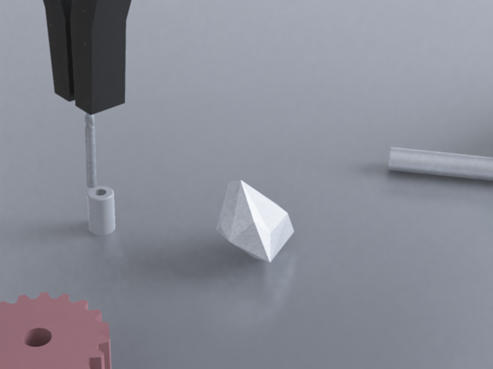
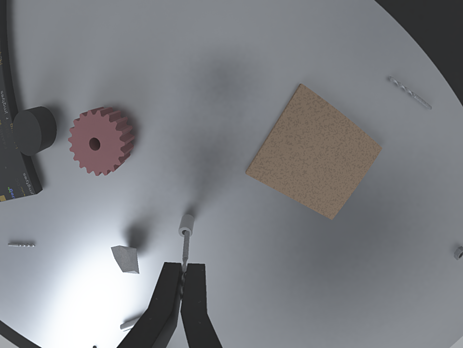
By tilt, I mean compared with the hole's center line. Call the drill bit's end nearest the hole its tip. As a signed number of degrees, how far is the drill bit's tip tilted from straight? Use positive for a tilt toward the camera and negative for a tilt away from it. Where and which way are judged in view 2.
+3°
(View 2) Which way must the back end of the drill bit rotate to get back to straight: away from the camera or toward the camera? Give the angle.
Toward the camera, 3°
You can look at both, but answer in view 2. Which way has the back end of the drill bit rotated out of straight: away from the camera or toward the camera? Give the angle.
Away from the camera, 3°
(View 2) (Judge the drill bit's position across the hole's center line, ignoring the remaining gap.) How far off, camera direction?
3 mm too close to the camera.
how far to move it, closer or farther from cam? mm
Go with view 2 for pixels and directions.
farther, 3 mm
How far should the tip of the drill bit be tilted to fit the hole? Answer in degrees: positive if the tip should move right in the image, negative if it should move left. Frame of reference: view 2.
+4°
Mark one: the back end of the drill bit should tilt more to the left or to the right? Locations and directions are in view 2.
left
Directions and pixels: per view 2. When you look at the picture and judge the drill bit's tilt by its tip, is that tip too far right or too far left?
The tip is too far left.
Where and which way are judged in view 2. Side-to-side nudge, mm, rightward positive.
-1 mm
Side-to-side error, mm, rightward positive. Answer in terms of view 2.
1 mm
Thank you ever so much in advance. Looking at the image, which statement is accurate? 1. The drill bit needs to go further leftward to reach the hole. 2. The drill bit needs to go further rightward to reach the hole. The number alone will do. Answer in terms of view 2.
1
